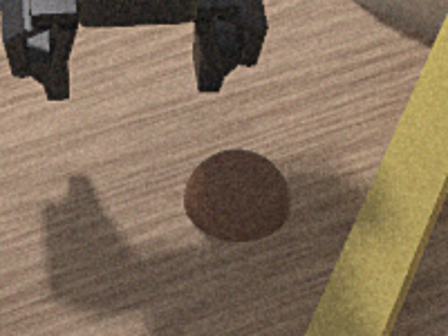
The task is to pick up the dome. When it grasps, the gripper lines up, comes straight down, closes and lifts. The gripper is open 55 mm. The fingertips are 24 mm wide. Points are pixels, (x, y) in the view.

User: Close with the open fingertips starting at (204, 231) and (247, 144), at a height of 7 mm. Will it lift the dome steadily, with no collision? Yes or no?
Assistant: Yes
